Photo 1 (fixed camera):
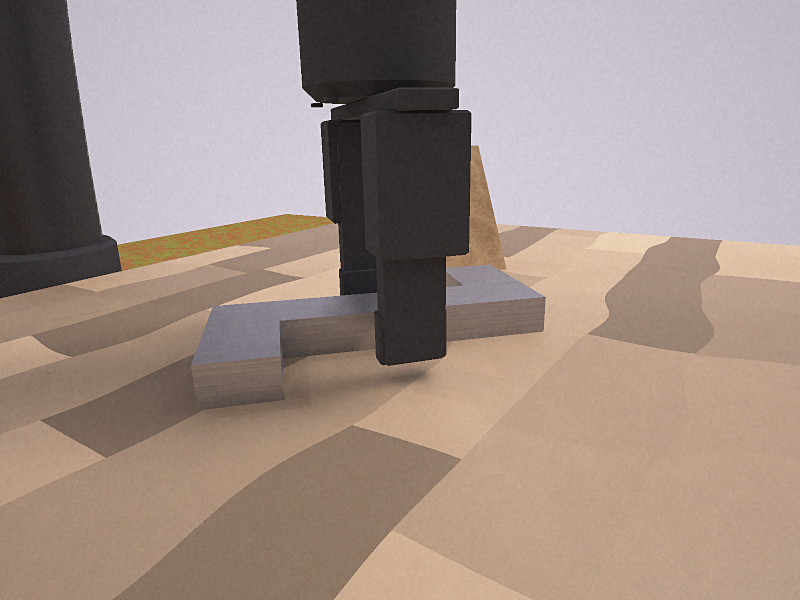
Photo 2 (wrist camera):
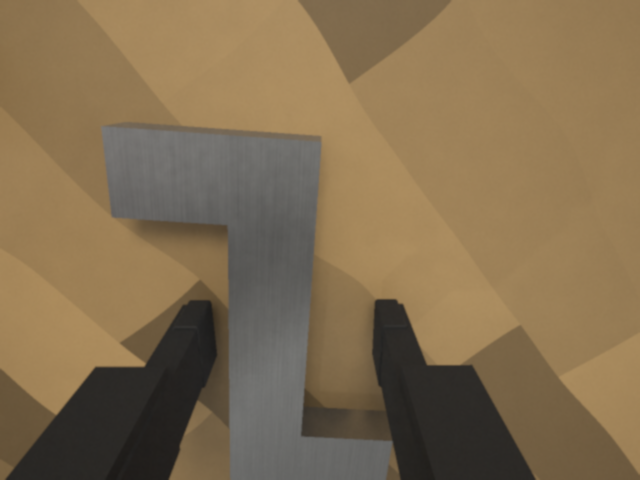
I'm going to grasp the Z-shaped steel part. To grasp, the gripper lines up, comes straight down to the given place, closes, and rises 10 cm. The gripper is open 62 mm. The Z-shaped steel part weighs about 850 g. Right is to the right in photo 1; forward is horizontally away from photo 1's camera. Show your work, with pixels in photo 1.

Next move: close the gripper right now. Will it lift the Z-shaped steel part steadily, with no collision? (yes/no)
Open fingertips: (369, 306) and (407, 352)
Their height above the table: 8 mm
Way in: clear.
The fingers overlap it by 9 mm from their tips.
Width at the pads: 29 mm
Once gripped, the pads press on it head-on.
Weight: about 850 g
Center of mass: (380, 319), 1 mm horizontally from the middle of where it's gripped
The pads can hold that.
Answer: yes
